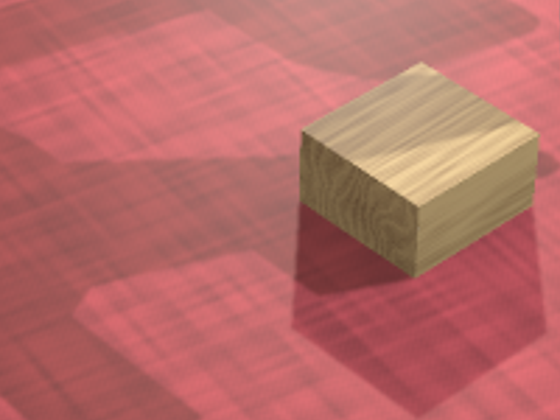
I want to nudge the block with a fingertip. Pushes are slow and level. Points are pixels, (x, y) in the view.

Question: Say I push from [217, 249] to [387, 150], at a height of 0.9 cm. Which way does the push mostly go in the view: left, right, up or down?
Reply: right

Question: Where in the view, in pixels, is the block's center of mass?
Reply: [418, 167]

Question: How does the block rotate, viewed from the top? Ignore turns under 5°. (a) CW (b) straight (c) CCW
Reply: a
